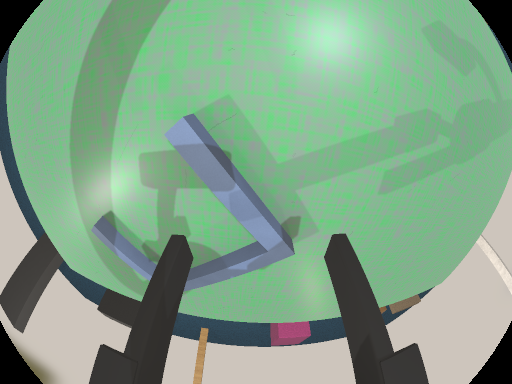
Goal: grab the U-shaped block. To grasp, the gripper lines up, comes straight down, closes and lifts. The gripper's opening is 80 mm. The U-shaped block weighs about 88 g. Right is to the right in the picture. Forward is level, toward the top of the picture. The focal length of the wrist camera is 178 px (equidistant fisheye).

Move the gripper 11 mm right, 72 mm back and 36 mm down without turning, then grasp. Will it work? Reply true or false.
false
